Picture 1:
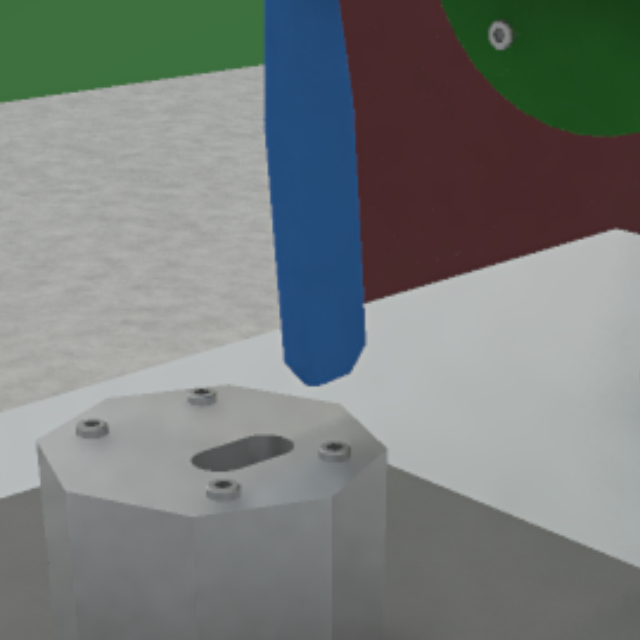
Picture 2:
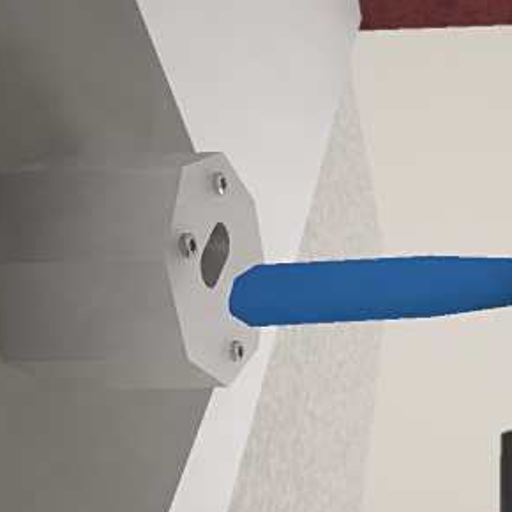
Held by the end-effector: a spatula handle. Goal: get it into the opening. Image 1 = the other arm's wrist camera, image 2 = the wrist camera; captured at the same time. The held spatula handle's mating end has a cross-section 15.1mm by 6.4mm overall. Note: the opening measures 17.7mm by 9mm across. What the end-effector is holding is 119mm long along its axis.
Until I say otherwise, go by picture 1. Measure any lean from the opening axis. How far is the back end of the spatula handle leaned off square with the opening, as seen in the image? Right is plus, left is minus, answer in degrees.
-4°

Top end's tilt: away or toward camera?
toward

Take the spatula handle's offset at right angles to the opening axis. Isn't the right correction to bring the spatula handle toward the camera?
Yes

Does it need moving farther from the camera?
No.

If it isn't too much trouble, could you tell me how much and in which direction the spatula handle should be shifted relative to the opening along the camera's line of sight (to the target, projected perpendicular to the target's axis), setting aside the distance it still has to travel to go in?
8.8 mm toward the camera

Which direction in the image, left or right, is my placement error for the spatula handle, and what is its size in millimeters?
Right, 13.0 mm
